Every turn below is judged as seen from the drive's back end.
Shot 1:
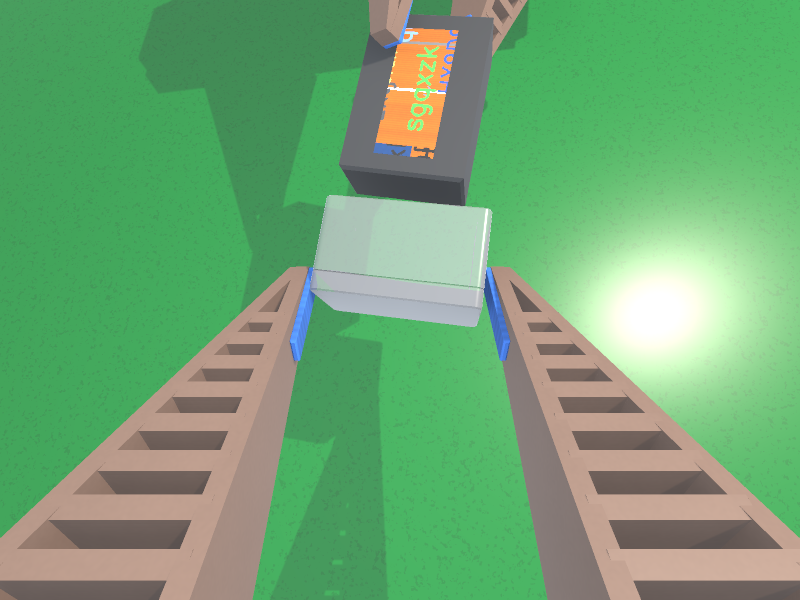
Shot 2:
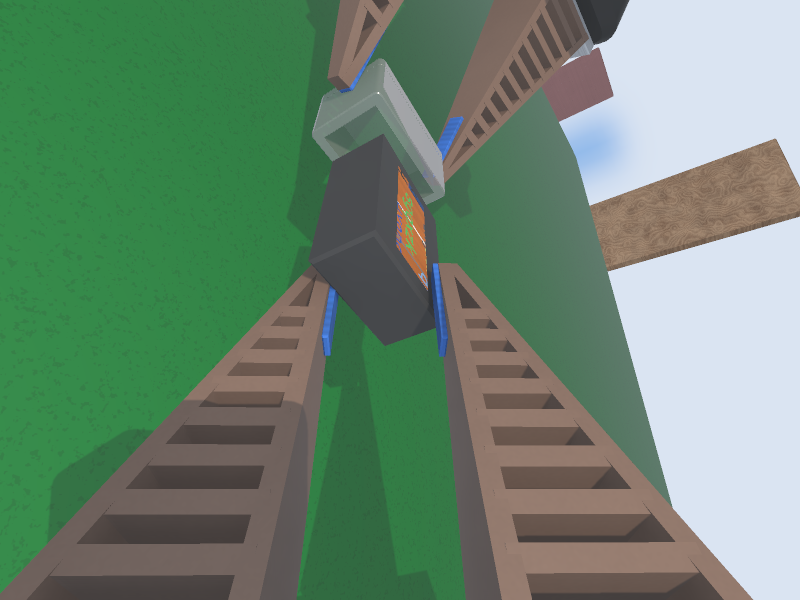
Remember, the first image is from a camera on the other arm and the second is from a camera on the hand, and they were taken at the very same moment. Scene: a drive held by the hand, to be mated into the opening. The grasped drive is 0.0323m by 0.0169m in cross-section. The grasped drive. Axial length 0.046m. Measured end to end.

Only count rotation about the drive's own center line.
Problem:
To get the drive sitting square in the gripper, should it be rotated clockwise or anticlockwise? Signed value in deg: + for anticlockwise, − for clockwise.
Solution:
-31
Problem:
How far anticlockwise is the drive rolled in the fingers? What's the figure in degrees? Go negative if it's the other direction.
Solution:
31
